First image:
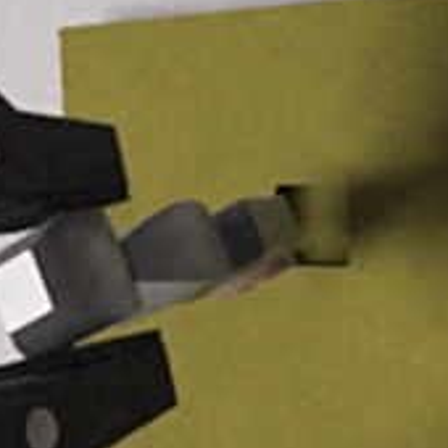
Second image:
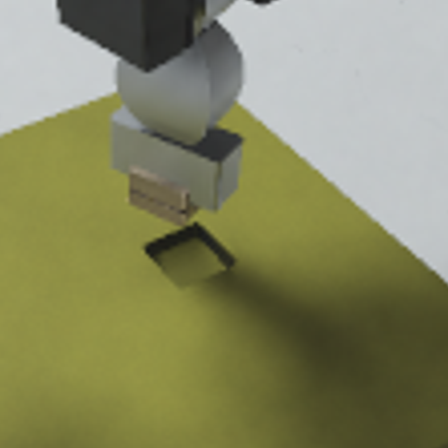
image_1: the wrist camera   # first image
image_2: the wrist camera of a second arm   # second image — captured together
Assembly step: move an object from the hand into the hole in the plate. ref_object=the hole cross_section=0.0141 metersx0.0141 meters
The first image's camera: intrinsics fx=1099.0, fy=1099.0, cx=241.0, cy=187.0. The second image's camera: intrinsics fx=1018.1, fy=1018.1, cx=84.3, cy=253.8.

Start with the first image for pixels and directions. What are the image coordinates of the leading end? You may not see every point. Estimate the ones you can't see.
(254, 245)
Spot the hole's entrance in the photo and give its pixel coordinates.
(311, 225)
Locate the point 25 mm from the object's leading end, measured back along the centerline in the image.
(165, 263)
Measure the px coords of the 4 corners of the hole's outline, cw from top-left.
(274, 184), (347, 183), (350, 267), (277, 264)
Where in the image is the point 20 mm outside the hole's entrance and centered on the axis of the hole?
(252, 238)
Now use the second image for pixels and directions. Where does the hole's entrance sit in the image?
(189, 254)
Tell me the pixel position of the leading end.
(171, 198)
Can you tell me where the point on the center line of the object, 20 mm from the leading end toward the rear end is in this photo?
(177, 113)
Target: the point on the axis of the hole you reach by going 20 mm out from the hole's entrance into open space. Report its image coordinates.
(194, 177)
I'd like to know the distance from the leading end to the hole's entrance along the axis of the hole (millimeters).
13 mm
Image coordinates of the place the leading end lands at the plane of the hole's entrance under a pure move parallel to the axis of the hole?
(169, 246)
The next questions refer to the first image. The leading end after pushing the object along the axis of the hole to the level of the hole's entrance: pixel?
(292, 236)
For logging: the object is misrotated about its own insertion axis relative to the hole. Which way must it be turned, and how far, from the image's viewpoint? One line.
clockwise 25 degrees
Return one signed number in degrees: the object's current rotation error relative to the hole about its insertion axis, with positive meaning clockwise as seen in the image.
-25
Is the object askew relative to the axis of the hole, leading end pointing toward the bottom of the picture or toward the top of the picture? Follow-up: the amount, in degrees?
down, 1 degree
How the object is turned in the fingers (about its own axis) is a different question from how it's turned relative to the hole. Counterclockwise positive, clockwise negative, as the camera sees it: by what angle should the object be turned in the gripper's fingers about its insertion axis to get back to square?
-11°
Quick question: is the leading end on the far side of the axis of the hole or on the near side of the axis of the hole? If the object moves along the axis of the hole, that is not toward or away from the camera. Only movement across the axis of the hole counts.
far side
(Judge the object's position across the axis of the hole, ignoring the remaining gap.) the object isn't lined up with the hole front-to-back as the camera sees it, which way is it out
back, away from the camera
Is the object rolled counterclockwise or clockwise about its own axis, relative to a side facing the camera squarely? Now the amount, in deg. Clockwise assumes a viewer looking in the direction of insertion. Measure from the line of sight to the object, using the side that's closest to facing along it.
counterclockwise, 14 degrees
